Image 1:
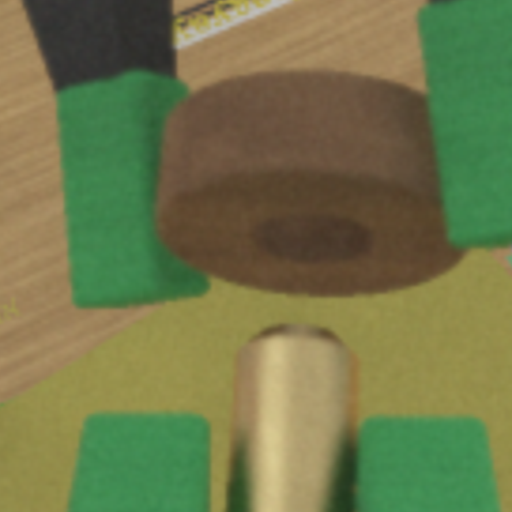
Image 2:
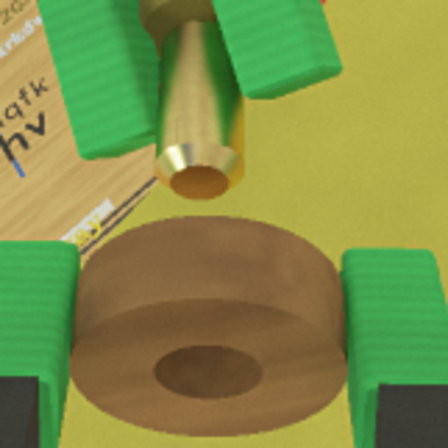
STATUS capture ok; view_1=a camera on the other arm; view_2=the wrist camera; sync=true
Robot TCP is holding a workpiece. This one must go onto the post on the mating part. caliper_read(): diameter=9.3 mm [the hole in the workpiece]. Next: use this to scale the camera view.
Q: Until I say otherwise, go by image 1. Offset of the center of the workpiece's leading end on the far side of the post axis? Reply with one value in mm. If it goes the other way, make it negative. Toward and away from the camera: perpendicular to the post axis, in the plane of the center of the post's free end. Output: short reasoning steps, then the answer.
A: Image 1: leading end at [312, 239], post at [298, 338]
Image 2: leading end at [209, 289], post at [199, 183]
Let g be the gap along the axis, d the offset away from image 1's camera, and s the offset to the right in image 1
s ≈ 0.7 mm
In image 1 it looks 7.2 mm out along the axis: 0.94 g - 0.34 d = 7.2
In image 2 it looks 9.3 mm out along the axis: 0.82 g + 0.5 d + 0.29 s = 9.3
Solving: g = 8.9 mm, d = 3.5 mm
Final answer: 3.5

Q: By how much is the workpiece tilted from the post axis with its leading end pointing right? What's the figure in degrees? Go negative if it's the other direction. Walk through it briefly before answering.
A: Leading end at [312, 239]
10 mm back along its center line: [318, 118]
If it were straight, that would be at [318, 118]
The difference has a component of 0.0 px right
At about 12.8 px/mm, that's 0.0 / 12.8 = 0.0 mm
Its rear end leans asin(0.0 / 10) = 0° that way
Final answer: 0
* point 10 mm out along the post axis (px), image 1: [305, 205]
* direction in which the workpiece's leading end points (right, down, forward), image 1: [-0.06, 0.81, -0.58]
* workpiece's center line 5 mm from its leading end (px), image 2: [208, 341]
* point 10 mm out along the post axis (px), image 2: [196, 279]
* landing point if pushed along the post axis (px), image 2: [211, 204]
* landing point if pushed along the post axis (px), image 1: [307, 356]
